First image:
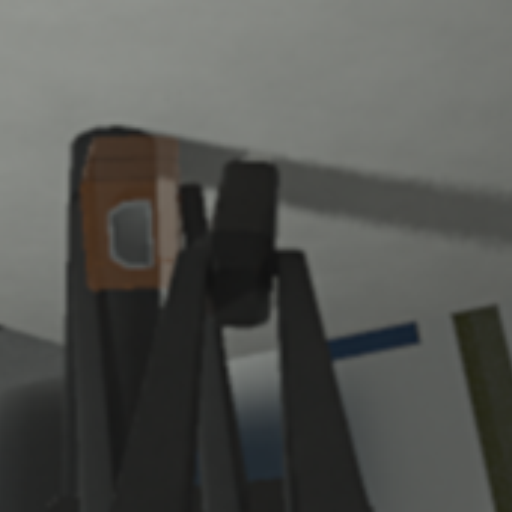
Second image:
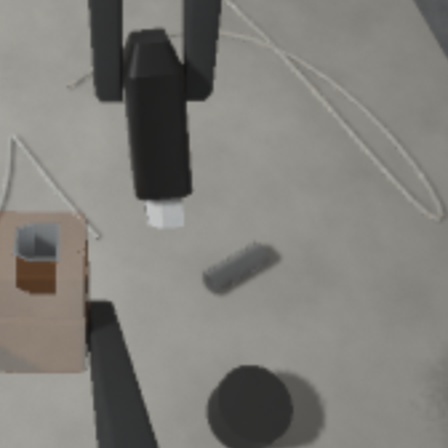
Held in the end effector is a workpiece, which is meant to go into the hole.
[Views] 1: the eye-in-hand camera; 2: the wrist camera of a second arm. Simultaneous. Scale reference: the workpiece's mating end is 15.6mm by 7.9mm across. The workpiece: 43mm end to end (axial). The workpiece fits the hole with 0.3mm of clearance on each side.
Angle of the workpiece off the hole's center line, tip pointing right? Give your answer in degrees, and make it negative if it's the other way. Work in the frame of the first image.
+7
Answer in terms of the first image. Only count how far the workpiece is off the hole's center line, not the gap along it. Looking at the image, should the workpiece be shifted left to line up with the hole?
Yes
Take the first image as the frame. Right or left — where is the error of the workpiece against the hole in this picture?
Right
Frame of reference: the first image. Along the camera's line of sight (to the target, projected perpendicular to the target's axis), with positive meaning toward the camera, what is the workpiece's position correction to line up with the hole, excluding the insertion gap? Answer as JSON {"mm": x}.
{"mm": -14.5}
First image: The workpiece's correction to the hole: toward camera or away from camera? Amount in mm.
Away from camera, 14.5 mm.
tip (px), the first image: (253, 183)
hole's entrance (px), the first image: (131, 235)
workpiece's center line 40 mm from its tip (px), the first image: (237, 289)
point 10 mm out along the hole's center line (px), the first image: (127, 259)
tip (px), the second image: (163, 213)
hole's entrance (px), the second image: (37, 241)
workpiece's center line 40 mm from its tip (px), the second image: (149, 48)
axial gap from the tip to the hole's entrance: 0.7 mm
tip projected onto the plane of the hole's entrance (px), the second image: (163, 216)
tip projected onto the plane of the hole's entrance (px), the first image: (252, 181)
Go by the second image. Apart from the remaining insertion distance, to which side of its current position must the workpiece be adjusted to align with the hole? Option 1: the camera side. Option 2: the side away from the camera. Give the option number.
1
